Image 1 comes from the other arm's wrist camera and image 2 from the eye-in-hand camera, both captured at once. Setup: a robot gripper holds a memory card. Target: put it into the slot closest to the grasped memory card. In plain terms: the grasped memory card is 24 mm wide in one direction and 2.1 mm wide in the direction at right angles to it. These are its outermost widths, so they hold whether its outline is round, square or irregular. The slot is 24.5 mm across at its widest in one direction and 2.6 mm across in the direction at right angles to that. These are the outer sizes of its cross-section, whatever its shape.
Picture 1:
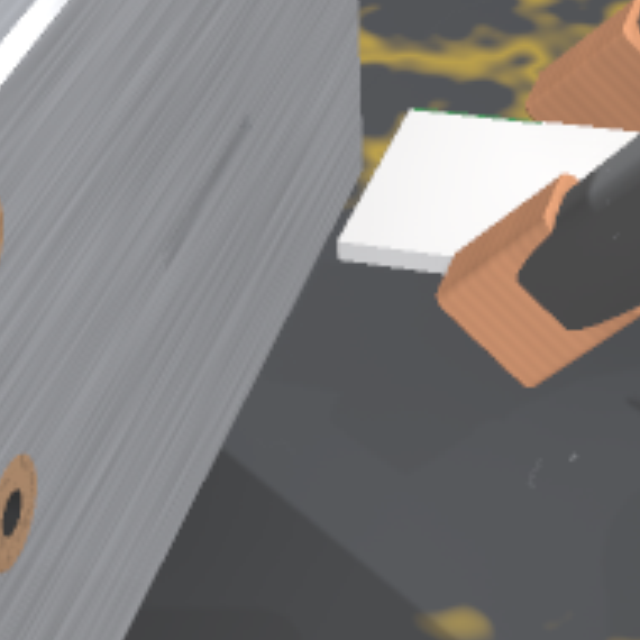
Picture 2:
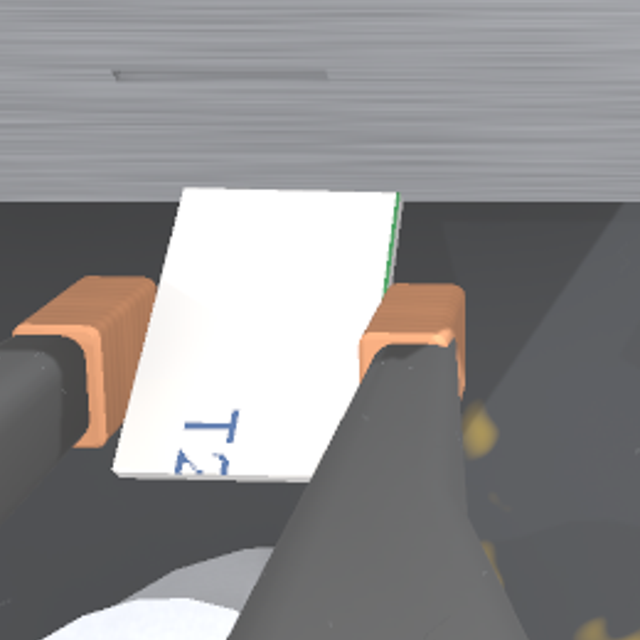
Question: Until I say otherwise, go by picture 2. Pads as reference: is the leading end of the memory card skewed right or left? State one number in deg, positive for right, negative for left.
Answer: 0
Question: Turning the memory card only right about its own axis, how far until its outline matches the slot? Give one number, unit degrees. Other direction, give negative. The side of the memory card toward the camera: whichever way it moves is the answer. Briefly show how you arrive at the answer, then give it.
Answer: Across its leading end, its midline runs from (186, 191) to (401, 196)
Matched to the slot, that would run from (186, 191) to (401, 196)
So it's rolled about 0°
Answer: 0
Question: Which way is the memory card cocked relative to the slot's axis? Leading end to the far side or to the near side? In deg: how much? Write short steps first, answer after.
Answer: Leading end at (294, 193)
30 mm back along its center line: (243, 457)
If it were straight, that would be at (254, 462)
The difference has a component of 3.9 px to the near side
At about 2.9 px/mm, that's 3.9 / 2.9 = 1.3 mm
Its rear end leans asin(1.3 / 30) = 2° that way, so its leading end points to the far side
Answer: far side, 2 degrees
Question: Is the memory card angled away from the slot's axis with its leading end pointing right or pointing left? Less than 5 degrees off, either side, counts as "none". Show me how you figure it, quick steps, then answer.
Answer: Leading end at (294, 193)
30 mm back along its center line: (243, 457)
If it were straight, that would be at (254, 462)
The difference has a component of 12.7 px left
At about 10.54 px/mm, that's 12.7 / 10.54 = 1.2 mm
Its rear end leans asin(1.2 / 30) = 2° that way, so its leading end points right
Answer: none
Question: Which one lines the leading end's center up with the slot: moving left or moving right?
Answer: left
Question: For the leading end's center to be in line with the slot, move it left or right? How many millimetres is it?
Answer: left, 10.0 mm
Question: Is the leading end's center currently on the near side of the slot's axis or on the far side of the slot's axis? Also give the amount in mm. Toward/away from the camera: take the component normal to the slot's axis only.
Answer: far side, 0.1 mm
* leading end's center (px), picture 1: (374, 180)
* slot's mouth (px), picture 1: (210, 186)
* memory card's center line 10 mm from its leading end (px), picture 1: (473, 192)
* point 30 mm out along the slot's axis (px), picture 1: (517, 235)
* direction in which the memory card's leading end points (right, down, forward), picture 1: [-0.93, -0.07, 0.36]
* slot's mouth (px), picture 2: (220, 76)
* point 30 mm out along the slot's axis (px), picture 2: (173, 321)
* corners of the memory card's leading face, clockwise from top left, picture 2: (184, 186), (400, 191), (403, 201), (189, 196)
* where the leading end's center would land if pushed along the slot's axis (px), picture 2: (309, 91)
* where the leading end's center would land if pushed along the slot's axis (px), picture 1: (244, 159)
